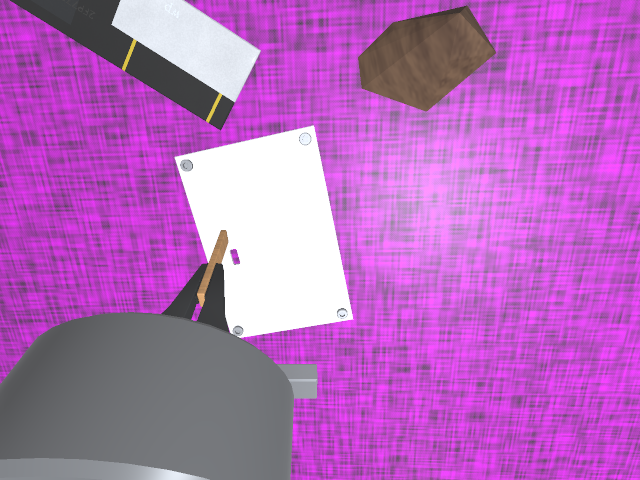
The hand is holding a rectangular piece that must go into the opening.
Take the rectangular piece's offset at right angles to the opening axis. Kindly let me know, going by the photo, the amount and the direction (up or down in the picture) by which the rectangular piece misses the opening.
Up, 13.8 mm

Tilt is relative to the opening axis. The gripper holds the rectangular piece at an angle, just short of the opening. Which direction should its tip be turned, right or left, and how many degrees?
Right, 2 degrees

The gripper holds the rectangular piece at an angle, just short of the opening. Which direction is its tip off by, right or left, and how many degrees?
Left, 2 degrees

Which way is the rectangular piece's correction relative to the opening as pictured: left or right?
Right

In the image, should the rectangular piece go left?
No

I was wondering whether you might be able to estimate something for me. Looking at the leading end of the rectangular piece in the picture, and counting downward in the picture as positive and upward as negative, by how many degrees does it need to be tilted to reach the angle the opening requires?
+21°

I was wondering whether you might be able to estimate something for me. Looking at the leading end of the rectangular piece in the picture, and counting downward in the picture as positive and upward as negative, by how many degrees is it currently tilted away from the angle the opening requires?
-21°

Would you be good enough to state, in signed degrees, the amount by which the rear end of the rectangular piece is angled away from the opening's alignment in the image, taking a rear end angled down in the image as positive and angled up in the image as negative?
+21°

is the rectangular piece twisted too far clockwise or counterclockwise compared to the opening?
clockwise

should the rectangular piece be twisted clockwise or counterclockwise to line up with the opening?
counterclockwise

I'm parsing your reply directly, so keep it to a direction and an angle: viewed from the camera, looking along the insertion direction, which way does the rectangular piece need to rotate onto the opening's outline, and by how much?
counterclockwise 13°
